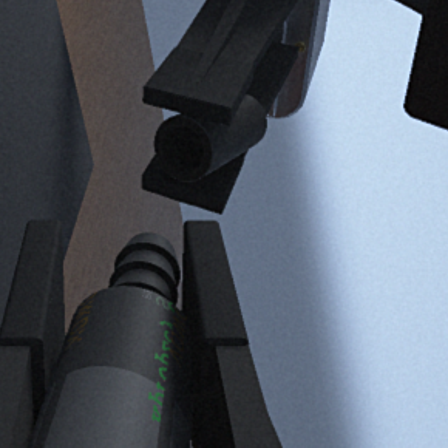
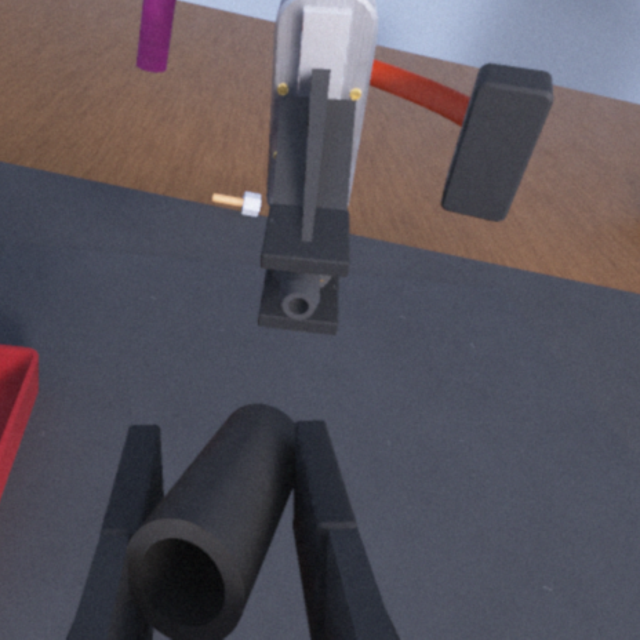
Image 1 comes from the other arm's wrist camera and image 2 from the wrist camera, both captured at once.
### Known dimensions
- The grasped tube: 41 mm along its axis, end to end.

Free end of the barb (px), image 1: (150, 254)
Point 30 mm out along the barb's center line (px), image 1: (167, 171)
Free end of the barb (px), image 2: (298, 306)
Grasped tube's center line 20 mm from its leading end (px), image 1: (213, 133)
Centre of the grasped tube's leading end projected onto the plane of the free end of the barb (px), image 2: (281, 299)

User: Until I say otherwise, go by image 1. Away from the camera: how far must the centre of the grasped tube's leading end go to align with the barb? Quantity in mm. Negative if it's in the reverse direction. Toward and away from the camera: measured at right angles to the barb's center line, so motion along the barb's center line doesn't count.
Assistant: -4.8

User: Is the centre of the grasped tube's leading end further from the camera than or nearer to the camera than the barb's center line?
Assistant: Further
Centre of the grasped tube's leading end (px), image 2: (262, 444)
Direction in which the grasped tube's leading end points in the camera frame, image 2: [0.31, -0.09, 0.95]
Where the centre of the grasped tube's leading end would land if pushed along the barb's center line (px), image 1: (159, 279)
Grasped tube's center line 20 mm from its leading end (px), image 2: (231, 496)
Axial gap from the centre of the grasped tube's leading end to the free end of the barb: 51.1 mm

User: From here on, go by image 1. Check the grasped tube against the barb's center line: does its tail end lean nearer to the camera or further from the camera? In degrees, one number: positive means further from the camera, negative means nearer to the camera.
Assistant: 8

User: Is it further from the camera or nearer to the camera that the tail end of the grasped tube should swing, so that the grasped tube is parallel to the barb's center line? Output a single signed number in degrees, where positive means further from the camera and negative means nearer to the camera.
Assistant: -8

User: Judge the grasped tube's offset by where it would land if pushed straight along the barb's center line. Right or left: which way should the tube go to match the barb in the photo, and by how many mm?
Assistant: Left, 2.5 mm

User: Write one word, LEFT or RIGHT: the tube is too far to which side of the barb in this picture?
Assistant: RIGHT

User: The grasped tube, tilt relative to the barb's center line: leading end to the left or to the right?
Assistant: Left

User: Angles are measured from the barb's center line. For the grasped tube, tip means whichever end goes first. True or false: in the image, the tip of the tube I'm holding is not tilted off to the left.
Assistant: False
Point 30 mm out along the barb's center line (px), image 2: (292, 381)
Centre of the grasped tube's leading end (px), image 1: (182, 148)

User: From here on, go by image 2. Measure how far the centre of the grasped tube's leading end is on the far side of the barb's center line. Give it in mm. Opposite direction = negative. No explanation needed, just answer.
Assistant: -1.7

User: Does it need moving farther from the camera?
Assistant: Yes.
